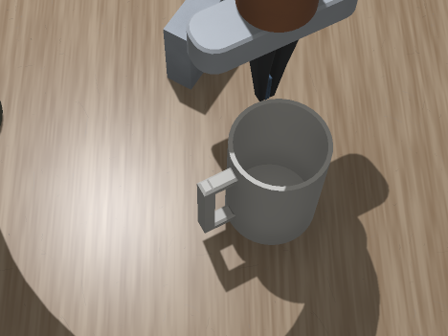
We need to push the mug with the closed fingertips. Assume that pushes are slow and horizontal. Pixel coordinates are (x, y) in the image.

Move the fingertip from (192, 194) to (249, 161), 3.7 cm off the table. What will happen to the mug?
It slides, and turns clockwise by about 30° (seen from above).
